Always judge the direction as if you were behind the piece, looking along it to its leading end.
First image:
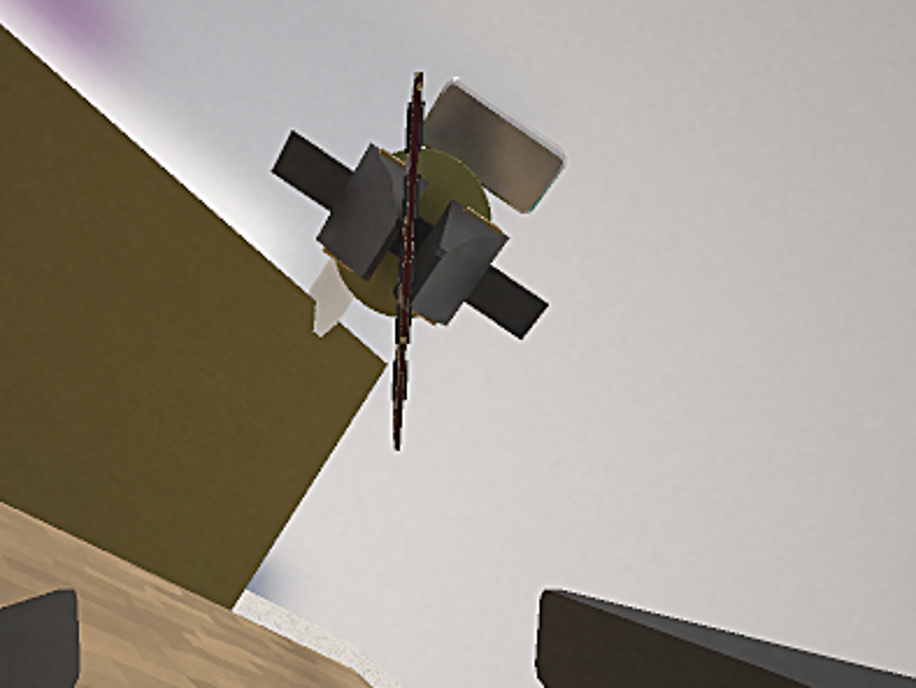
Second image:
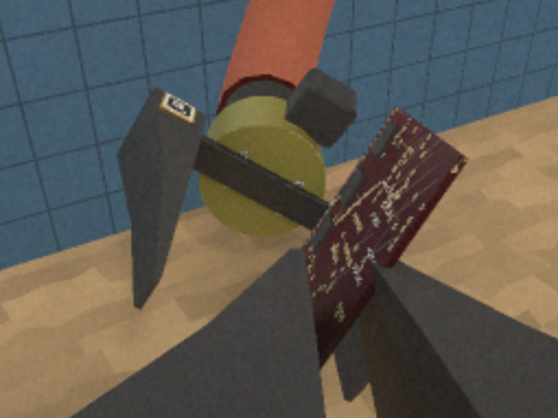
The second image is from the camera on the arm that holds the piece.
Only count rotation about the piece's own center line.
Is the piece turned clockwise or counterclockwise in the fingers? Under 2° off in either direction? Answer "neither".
Clockwise
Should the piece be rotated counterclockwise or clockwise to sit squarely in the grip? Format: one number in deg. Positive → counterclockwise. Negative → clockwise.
32
